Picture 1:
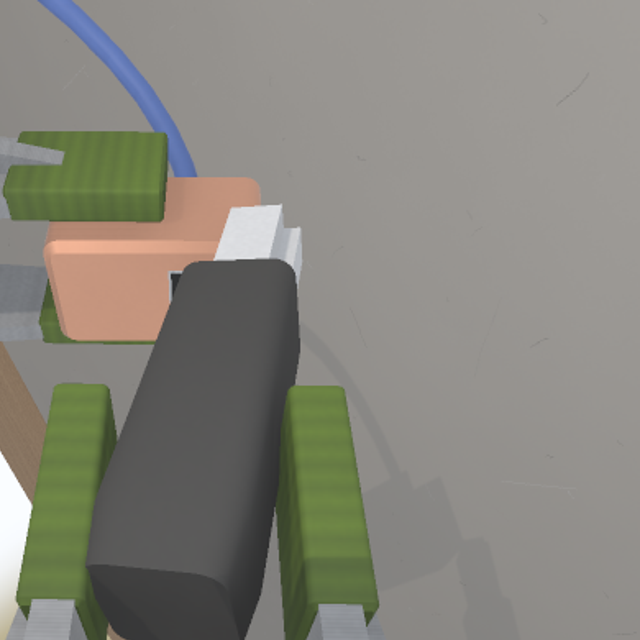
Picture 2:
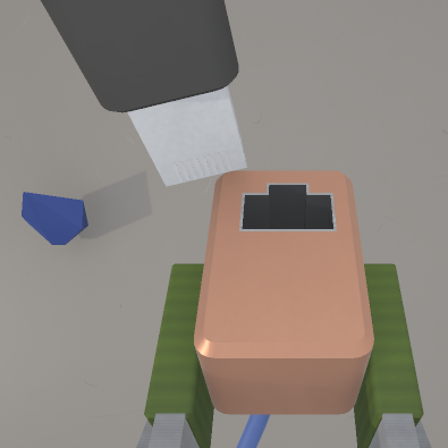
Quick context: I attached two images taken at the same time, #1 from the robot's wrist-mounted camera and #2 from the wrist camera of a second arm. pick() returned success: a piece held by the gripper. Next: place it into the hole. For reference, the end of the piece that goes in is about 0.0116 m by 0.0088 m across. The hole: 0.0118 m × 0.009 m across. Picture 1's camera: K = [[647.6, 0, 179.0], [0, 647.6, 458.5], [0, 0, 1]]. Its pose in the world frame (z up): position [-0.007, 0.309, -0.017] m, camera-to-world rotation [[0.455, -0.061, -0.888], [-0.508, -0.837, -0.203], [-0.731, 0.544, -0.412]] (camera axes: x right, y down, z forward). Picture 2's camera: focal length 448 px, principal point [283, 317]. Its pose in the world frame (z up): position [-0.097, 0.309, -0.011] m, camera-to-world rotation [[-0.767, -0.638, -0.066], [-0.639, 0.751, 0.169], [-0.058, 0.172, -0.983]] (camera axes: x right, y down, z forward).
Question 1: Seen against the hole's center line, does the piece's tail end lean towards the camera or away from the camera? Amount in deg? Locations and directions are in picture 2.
10° towards

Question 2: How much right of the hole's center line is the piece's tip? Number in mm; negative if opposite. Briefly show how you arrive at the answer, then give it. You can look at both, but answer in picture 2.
Tip at [204, 160], hole at [287, 211]
Gap along the axis ≈ 1.5 mm
Pushed straight in, it lands at [205, 169]
Its miss has a component of 77.9 px left
Scale that way ≈ 7.2 px/mm
Offset = 77.9 / 7.2 = 10.8 mm
So: -10.8

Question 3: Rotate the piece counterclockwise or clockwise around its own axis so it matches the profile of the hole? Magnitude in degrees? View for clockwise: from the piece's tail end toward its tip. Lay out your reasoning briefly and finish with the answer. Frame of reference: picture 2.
Across its tip, its midline runs from [164, 170] to [244, 151]
Matched to the hole, that would run from [164, 164] to [244, 157]
So it's rolled about 11° counterclockwise
So: 11° clockwise

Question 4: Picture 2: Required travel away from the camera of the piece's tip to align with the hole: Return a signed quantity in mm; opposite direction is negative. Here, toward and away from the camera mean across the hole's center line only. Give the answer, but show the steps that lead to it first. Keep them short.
Picture 2: tip at [204, 160], hole at [287, 211]
Picture 1: tip at [260, 245], hole at [194, 303]
Let g be the gap along the axis, d the offset away from picture 2's camera, and s the offset to the right in picture 2
s ≈ -10.8 mm
In picture 2 it looks 7.0 mm out along the axis: 0.75 g + 0.65 d + 0.08 s = 7.0
In picture 1 it looks 8.9 mm across the axis (right is positive): 0.99 d + 0.12 s = 8.9
Solving: g = 1.6 mm, d = 10.3 mm
So: -10.3
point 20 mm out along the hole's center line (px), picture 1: [192, 407]
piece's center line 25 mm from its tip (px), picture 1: [228, 367]
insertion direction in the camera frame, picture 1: [0.03, -0.84, 0.55]
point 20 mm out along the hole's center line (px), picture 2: [289, 52]
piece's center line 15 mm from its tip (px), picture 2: [167, 63]
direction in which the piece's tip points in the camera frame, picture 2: [0.11, 0.41, 0.90]
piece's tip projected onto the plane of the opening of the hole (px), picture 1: [260, 238]
